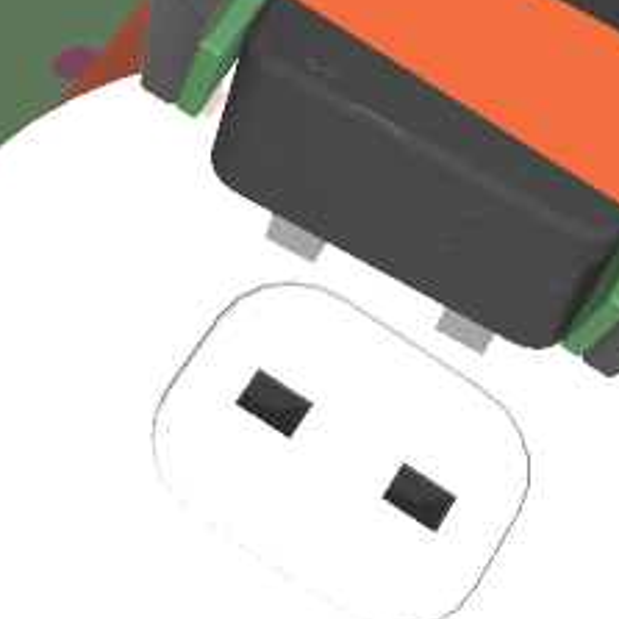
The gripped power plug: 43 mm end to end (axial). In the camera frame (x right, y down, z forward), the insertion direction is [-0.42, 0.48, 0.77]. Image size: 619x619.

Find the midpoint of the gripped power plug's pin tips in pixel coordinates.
[380, 286]
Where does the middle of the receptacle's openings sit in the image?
[347, 450]
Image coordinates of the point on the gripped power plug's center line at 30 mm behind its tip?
[439, 146]
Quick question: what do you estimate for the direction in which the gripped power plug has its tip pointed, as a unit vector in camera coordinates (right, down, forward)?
[-0.33, 0.55, 0.77]
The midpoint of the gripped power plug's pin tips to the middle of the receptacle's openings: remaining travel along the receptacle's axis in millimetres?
39 mm
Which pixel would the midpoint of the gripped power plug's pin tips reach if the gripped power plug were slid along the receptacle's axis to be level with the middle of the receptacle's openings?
[289, 416]
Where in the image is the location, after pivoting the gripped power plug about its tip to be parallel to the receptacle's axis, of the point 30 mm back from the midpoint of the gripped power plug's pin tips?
[465, 166]
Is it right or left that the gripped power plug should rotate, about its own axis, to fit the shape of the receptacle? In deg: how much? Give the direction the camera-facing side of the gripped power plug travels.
left, 2 degrees
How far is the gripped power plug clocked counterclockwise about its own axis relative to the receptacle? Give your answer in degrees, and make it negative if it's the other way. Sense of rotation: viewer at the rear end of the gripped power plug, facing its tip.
2
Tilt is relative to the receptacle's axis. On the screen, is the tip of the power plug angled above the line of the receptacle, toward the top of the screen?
No
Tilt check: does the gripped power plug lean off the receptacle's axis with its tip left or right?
right
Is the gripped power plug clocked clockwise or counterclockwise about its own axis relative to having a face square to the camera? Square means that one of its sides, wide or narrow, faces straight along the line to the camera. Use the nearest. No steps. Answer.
clockwise
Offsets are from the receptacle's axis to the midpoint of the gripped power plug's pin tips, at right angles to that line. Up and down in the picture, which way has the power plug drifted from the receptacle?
Up
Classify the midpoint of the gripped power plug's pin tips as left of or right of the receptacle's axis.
left
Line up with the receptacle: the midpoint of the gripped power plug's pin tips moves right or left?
right
